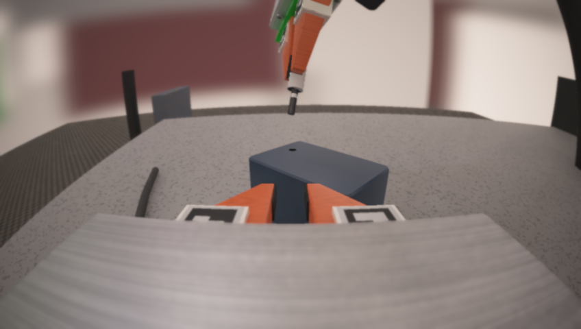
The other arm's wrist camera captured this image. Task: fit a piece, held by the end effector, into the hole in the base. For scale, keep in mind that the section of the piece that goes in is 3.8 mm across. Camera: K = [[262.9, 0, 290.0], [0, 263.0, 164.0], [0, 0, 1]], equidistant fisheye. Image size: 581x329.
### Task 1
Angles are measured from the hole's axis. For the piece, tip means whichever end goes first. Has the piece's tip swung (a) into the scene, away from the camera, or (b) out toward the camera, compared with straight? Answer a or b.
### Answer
b
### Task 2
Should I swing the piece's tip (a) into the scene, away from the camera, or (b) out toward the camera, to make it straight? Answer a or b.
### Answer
a
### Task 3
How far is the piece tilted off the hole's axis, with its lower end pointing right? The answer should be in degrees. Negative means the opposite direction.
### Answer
-9
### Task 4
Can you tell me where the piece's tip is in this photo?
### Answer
[290, 114]
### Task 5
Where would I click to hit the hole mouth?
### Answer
[292, 149]
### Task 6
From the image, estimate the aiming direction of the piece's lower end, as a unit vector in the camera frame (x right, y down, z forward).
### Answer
[-0.16, 0.98, -0.08]
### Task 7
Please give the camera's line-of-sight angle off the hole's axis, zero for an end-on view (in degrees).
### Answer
71
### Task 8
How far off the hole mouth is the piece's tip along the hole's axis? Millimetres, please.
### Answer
20.1 mm
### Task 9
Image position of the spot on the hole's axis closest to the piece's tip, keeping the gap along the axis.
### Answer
[292, 114]
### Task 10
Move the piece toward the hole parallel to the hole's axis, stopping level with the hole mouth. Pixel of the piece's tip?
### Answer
[291, 150]
